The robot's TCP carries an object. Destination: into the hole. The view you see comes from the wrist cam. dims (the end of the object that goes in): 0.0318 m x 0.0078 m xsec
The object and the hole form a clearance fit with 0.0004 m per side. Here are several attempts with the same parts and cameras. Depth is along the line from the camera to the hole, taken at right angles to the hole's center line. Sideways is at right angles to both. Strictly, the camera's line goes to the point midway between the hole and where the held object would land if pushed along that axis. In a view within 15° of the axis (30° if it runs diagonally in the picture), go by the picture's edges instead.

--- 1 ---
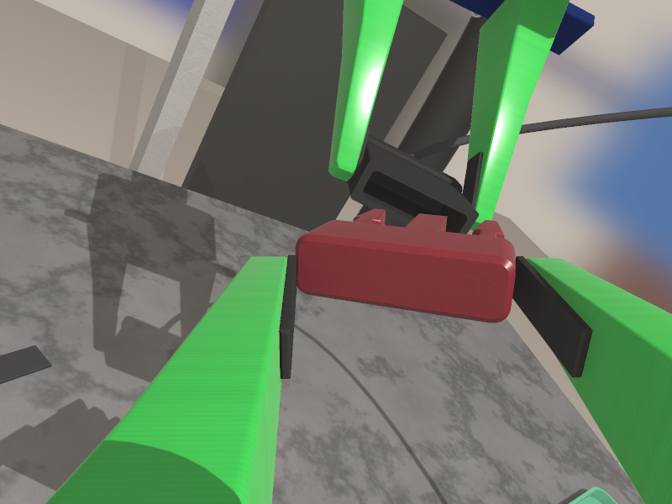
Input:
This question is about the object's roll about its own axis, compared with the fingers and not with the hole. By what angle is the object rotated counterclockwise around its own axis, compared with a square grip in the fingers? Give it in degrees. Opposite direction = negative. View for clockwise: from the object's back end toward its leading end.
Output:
-2

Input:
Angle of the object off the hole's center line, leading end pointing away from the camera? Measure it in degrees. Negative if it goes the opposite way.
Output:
18

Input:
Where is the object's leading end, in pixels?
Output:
(431, 231)

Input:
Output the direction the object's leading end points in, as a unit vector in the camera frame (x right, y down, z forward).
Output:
[0.31, -0.23, 0.92]

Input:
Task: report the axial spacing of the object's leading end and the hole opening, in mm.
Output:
35 mm

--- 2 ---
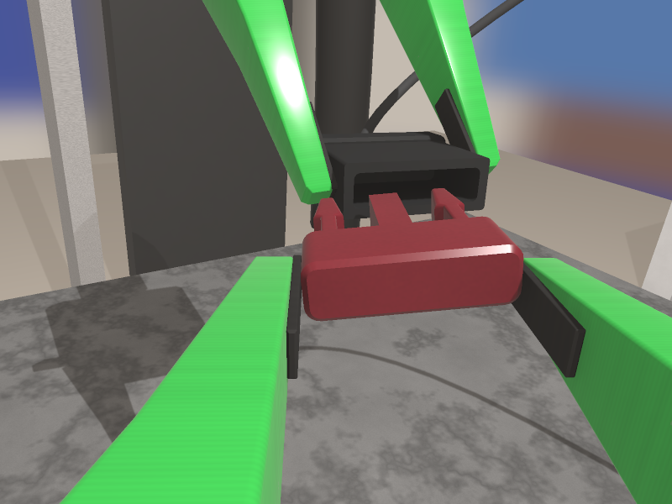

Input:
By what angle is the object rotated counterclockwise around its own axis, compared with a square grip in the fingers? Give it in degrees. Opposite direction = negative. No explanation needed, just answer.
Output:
6

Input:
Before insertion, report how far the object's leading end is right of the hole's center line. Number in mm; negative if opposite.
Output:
-10

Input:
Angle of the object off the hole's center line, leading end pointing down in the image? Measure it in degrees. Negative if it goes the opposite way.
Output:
-1

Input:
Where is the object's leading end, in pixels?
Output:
(383, 209)

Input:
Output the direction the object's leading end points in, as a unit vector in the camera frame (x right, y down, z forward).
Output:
[-0.04, -0.39, 0.92]

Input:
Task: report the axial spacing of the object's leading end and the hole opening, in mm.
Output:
4 mm

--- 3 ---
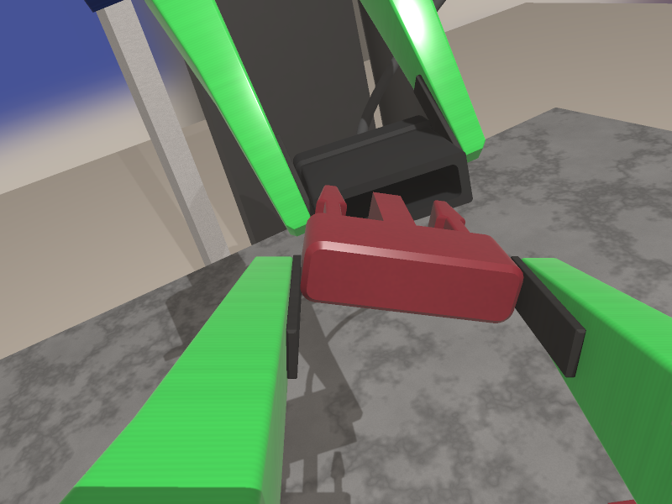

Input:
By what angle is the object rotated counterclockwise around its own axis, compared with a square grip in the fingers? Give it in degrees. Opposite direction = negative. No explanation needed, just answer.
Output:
-7

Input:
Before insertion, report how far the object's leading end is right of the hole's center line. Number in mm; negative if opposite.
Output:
-4

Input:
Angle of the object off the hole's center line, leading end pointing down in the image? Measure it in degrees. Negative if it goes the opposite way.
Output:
4

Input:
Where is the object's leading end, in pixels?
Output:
(383, 209)

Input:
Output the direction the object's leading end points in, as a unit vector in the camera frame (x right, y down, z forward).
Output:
[-0.04, -0.39, 0.92]

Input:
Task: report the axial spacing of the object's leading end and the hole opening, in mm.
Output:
4 mm

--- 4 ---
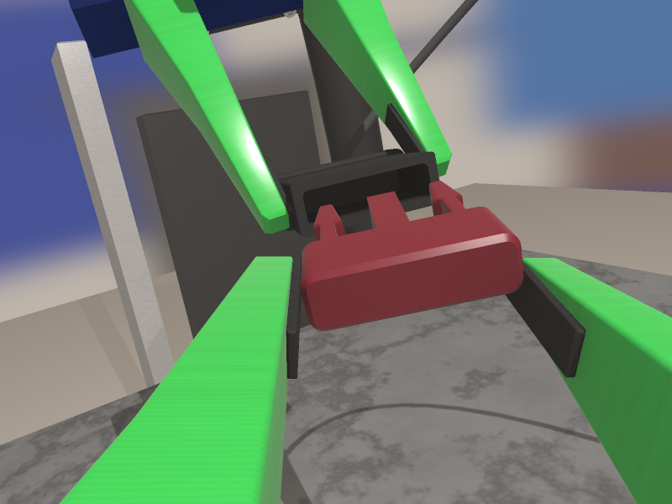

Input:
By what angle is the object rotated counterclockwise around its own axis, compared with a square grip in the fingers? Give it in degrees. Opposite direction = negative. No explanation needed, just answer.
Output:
13

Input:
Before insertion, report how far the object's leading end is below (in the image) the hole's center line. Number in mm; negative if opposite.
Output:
3

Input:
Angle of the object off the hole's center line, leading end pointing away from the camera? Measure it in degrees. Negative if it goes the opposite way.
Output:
7

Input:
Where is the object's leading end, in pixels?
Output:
(383, 209)

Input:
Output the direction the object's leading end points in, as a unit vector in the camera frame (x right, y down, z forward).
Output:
[-0.04, -0.39, 0.92]

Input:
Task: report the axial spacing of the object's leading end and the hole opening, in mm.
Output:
9 mm

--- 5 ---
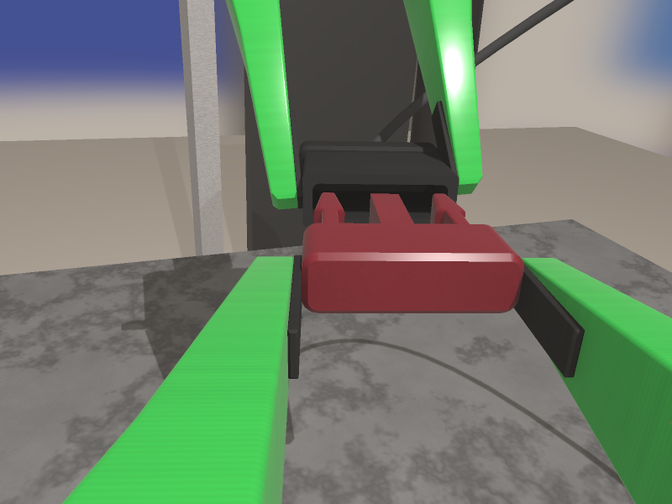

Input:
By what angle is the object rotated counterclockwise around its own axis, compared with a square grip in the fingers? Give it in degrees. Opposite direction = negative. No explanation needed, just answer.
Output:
0

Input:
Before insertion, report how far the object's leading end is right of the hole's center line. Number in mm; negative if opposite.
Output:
0

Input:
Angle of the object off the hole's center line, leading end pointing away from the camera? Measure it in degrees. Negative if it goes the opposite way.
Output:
0

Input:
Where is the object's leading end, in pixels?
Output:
(383, 209)

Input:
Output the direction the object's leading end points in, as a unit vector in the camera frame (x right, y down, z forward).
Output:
[-0.04, -0.39, 0.92]

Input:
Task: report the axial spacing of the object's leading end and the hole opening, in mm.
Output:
6 mm

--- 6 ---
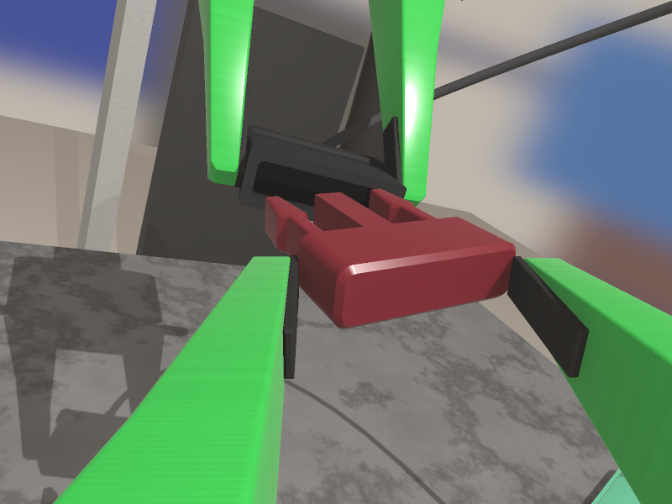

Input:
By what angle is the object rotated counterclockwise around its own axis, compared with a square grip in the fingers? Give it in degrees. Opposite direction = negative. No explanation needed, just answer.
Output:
-3

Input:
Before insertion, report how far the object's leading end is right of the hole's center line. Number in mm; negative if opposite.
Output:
-1

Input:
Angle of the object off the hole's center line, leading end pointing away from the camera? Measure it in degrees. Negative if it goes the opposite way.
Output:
-14

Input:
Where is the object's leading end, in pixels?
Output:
(325, 209)

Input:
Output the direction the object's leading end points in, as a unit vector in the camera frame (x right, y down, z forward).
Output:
[-0.46, -0.38, 0.80]

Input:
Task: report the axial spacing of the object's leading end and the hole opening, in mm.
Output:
5 mm

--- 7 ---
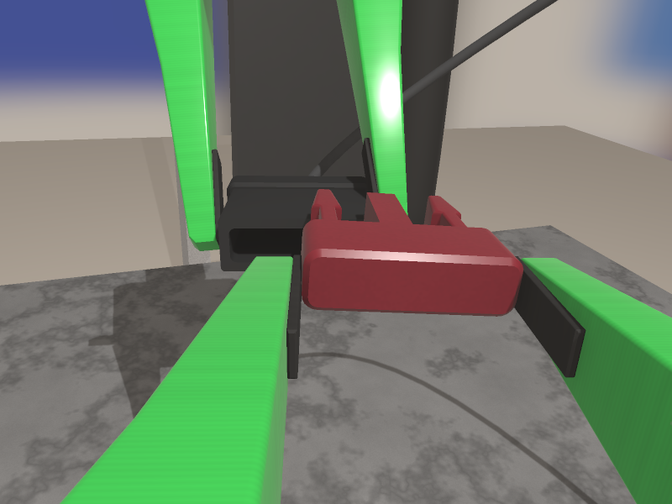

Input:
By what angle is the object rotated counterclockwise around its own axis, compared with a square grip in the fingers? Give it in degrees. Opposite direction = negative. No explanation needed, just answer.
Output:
-3

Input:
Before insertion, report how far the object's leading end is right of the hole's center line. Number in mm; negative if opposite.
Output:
20

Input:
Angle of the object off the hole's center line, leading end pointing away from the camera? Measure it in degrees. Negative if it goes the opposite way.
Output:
0

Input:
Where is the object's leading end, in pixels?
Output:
(378, 208)

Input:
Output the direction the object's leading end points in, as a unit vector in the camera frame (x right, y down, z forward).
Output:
[-0.07, -0.39, 0.92]

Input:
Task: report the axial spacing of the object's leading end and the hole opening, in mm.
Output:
0 mm

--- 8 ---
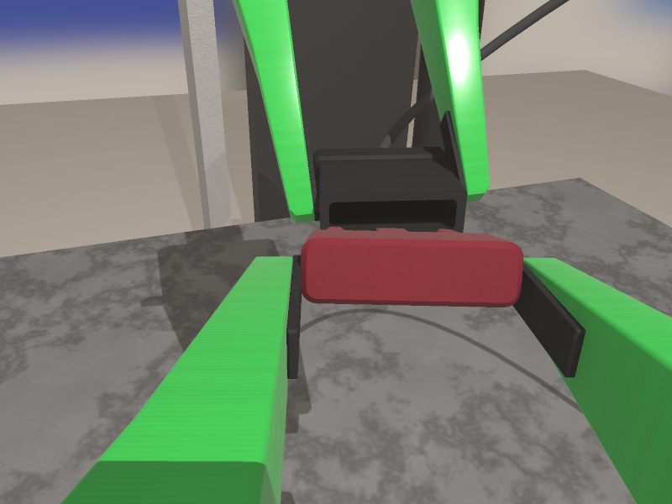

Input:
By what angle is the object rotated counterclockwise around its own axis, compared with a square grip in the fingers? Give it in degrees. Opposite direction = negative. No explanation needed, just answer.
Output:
-1

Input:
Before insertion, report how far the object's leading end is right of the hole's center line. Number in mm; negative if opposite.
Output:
-3

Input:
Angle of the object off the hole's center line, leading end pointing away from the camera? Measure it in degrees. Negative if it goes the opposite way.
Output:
20

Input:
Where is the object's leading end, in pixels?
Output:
(389, 244)

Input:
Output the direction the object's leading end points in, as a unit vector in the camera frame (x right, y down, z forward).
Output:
[0.01, -0.14, 0.99]

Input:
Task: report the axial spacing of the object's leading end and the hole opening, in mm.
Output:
13 mm
